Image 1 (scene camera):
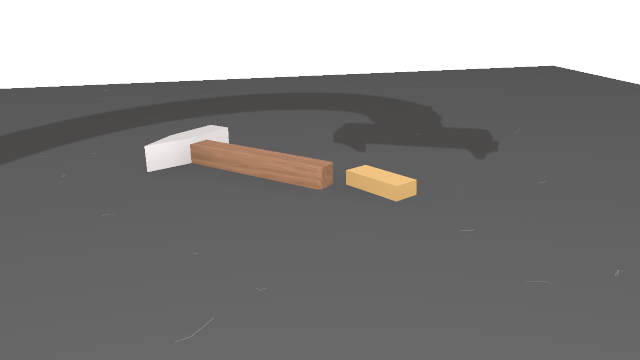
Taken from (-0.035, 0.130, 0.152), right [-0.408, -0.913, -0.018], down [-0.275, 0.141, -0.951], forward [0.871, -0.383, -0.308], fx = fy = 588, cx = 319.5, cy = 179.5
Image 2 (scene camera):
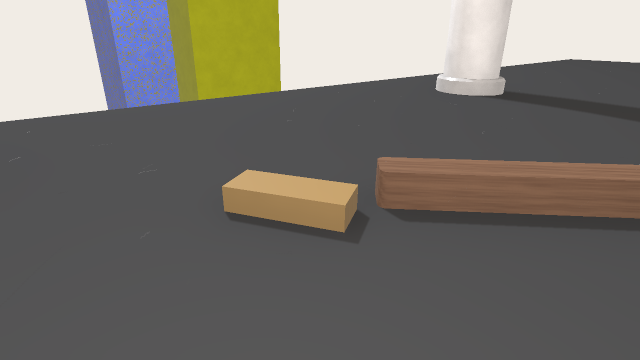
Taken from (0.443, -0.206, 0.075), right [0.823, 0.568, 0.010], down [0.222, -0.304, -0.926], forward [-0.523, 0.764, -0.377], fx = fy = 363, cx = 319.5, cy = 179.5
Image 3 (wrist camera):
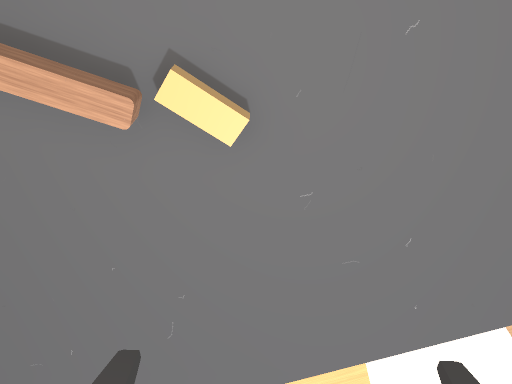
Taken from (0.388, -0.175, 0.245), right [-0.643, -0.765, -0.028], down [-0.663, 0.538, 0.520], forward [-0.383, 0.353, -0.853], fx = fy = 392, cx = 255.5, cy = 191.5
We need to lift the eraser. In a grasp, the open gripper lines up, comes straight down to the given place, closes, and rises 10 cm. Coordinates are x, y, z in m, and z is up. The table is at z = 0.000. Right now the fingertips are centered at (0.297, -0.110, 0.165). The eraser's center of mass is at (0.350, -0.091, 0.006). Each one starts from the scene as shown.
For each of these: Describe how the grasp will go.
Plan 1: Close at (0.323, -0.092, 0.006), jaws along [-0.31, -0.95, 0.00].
It slips out as the fingers close.
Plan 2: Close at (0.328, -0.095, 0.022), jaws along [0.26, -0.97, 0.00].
The fingers miss it, and close on air.
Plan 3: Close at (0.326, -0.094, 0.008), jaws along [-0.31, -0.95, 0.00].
It slips out as the fingers close.
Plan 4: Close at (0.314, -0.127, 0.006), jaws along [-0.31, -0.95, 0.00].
A finger catches its edge, and pushes it aside.
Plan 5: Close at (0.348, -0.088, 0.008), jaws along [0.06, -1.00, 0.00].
It's held firmly, and lifts cleanly.
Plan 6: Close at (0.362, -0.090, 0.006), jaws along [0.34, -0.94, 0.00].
It's held firmly, and lifts cleanly.
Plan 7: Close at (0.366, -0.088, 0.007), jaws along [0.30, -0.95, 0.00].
It's held firmly, and lifts cleanly.
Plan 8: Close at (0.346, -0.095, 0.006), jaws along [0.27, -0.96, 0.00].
It's held firmly, and lifts cleanly.
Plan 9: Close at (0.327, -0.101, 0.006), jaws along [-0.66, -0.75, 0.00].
It slips out as the fingers close.
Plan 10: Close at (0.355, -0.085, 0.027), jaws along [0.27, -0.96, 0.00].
The fingers miss it, and close on air.
